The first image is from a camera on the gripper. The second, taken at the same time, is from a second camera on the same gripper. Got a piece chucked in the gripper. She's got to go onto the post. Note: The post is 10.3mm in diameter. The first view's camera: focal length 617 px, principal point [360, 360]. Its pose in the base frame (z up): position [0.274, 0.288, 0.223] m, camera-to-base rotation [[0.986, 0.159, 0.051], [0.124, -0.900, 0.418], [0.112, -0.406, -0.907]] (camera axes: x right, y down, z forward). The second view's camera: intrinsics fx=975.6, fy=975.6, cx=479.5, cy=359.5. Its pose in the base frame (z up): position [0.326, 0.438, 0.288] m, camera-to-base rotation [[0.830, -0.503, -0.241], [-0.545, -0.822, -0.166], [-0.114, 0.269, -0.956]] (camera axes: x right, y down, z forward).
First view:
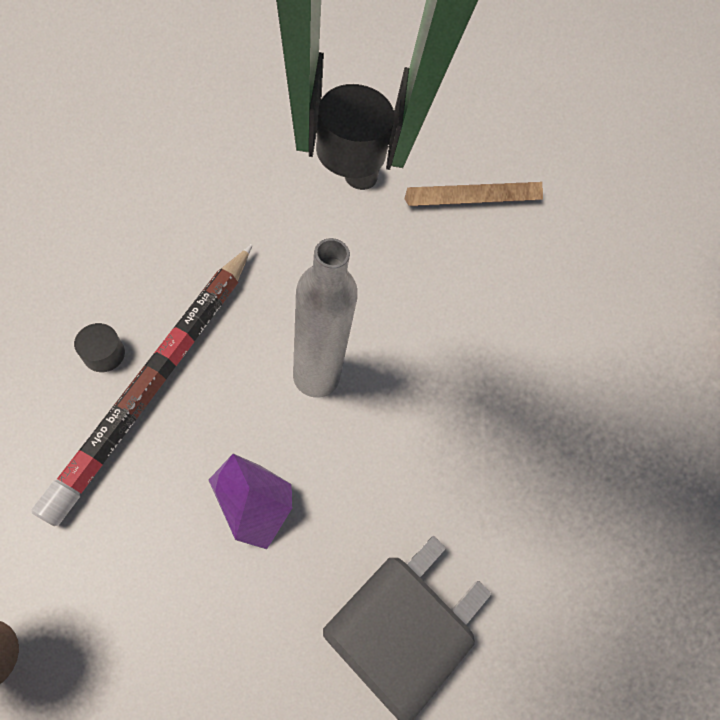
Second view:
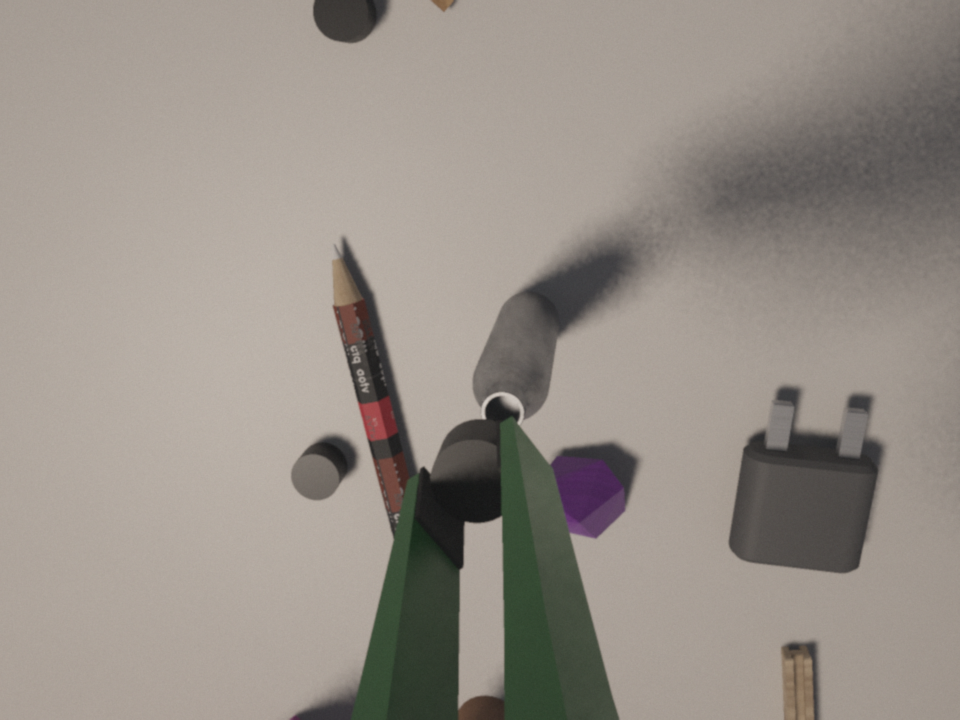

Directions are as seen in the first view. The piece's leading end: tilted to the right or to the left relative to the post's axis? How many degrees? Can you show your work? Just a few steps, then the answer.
Leading end at [351, 151]
10 mm back along its center line: [355, 118]
If it were straight, that would be at [355, 118]
The difference has a component of 0.2 px to the right
At about 4.63 px/mm, that's 0.2 / 4.63 = 0.0 mm
Its tail end leans asin(0.0 / 10) = 0° that way
Answer: 0°
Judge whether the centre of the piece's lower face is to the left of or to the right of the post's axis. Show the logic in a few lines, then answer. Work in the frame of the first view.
Leading end at [351, 151], post at [332, 252]
Gap along the axis ≈ 37.5 mm
Pushed straight on, it lands at [338, 244]
Its miss has a component of 5.1 px to the right
Scale that way ≈ 3.52 px/mm
Offset = 5.1 / 3.52 = 1.4 mm
Answer: Right
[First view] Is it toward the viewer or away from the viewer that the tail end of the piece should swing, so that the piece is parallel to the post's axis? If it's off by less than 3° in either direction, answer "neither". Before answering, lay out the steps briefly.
If it were straight, the piece would be seen about 43° from end-on
It's seen about 43° from end-on
Its tail end leans 43 - 43 = 0°
Answer: neither
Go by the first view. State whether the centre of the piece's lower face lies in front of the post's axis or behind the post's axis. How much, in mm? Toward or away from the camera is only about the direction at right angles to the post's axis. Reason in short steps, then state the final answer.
The first view: leading end at [351, 151], post at [332, 252]
The second view: leading end at [481, 458], post at [502, 412]
Let g be the gap along the axis, d the offset away from the first view's camera, and s the offset to the right in the first view
s ≈ 1.4 mm
In the first view it looks 23.6 mm out along the axis: 0.56 g + 0.83 d - 0.01 s = 23.6
In the second view it looks 9.6 mm out along the axis: 0.33 g - 0.61 d - 0.72 s = 9.6
Solving: g = 37.7 mm, d = 3.0 mm
Answer: 3.0 mm behind
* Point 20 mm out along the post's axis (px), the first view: [337, 208]
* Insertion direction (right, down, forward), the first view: [-0.11, 0.41, 0.91]
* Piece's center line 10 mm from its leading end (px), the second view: [475, 478]
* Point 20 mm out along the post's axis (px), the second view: [493, 443]
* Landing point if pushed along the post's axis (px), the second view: [499, 398]
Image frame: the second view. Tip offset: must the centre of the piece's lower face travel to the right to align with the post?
Yes
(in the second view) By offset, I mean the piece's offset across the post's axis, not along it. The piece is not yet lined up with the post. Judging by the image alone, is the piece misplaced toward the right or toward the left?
Toward the left
